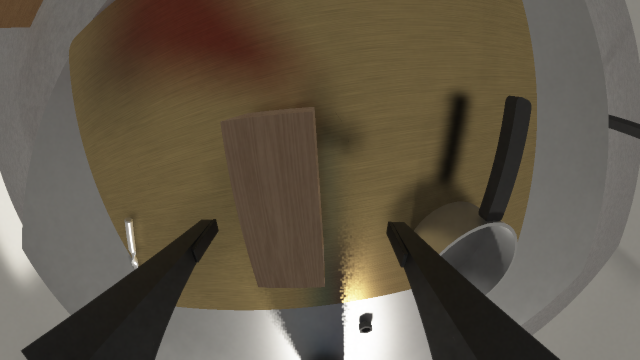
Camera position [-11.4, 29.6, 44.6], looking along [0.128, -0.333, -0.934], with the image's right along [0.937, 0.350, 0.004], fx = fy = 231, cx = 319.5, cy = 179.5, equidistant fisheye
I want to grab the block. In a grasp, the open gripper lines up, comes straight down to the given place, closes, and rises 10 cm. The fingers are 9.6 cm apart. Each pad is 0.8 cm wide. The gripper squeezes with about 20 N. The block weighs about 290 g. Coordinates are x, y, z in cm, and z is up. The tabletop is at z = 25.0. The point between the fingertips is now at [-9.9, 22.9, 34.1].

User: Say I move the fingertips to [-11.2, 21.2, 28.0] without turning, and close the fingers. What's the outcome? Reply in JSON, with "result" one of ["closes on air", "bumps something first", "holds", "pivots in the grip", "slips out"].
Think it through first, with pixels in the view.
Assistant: Open fingertips: [228, 197] and [344, 198]
Their height above the table: 3.0 cm
Way in: clear.
The fingers overlap it by 2.9 cm from their tips.
Width at the pads: 5.8 cm
Once gripped, the pads press on it head-on.
Weight: about 290 g
Center of mass: [283, 200], 0.3 cm horizontally from the middle of where it's gripped
The pads can hold that.
Answer: {"result": "holds"}

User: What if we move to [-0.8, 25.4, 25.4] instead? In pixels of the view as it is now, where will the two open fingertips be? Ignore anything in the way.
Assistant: [359, 182] and [450, 183]

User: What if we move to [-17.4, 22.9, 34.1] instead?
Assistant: [123, 182] and [254, 183]

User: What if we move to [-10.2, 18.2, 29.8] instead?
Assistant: [226, 241] and [342, 244]

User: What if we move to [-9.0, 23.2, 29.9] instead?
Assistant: [252, 195] and [385, 195]

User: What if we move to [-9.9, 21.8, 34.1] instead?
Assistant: [216, 239] and [378, 242]

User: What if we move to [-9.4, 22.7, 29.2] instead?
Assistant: [247, 195] and [374, 196]
